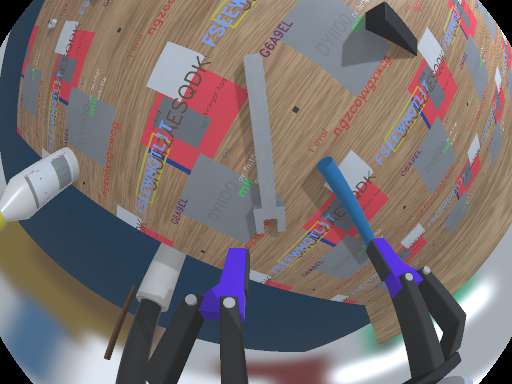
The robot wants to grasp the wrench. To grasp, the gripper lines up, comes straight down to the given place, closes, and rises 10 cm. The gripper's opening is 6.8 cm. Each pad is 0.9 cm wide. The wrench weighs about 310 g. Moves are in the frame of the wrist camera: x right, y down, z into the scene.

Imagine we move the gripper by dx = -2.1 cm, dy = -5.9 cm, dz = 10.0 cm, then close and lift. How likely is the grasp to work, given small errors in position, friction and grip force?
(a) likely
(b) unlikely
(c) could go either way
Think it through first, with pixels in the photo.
Open fingertips: [233, 166] and [297, 165]
Their height above the table: 0.7 cm
Way in: clear.
The fingers overlap it by 0.3 cm from their tips.
Width at the pads: 1.7 cm
Once gripped, the pads press on it about 5° from head-on.
Weight: about 310 g
Center of mass: [264, 163], 0.3 cm horizontally from the middle of where it's gripped
The pads can hold that.
Answer: a

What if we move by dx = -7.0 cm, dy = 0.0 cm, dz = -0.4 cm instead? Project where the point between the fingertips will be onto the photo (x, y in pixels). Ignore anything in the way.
[181, 252]

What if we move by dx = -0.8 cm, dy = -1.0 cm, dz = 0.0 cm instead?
[300, 233]

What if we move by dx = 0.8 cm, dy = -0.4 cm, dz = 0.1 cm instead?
[328, 242]

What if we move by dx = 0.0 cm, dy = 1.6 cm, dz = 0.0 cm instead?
[312, 278]
